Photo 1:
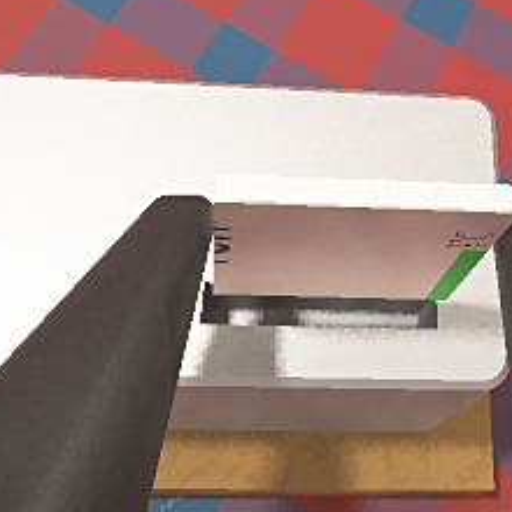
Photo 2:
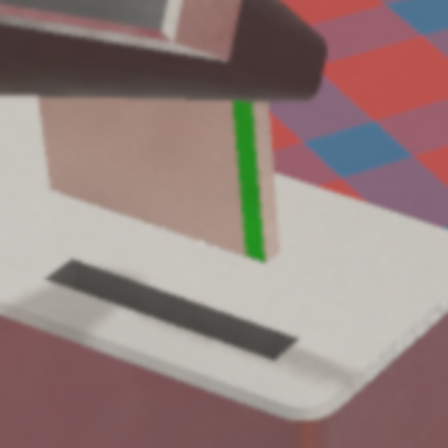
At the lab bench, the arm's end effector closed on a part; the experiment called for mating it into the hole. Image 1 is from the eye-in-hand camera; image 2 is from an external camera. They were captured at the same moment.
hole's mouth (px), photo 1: (321, 305)
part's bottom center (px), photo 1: (331, 286)
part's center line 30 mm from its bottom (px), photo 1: (366, 200)
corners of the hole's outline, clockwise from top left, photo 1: (203, 282), (436, 288), (437, 329), (199, 324)
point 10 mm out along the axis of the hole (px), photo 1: (329, 285)
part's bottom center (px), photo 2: (163, 223)
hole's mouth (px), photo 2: (170, 308)
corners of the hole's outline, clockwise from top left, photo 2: (43, 279), (72, 258), (301, 338), (274, 361)
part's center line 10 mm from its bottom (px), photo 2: (153, 128)
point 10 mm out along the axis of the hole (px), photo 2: (161, 218)
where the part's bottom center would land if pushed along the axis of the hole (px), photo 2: (172, 309)
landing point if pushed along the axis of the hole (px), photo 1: (323, 305)

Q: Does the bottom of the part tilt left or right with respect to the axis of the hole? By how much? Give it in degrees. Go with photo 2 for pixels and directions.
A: 0°

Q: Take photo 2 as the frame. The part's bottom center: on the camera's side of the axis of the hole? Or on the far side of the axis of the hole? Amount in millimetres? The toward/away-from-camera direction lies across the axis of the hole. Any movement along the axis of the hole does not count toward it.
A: camera's side, 0.1 mm
